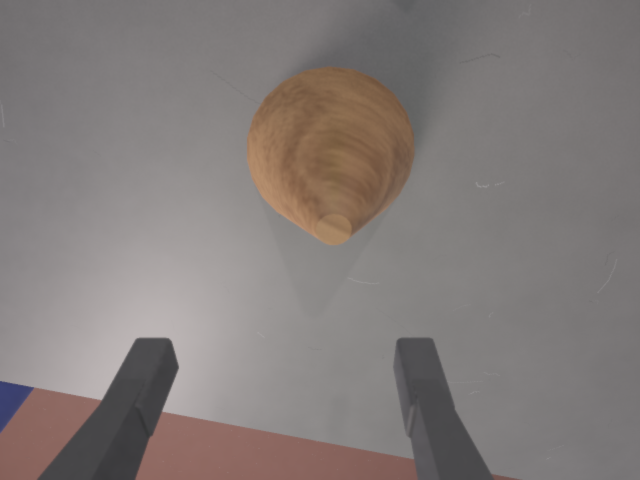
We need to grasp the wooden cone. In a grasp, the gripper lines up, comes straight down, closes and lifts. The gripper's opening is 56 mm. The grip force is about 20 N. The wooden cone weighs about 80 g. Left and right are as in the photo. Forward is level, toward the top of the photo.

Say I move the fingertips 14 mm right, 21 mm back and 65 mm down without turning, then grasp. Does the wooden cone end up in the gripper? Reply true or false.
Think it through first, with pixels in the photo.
Open fingertips: (266, 271) and (398, 270)
Their height above the table: 44 mm
Way in: clear.
Between the pads: nothing. They close 12 mm to the side of it.
Answer: false
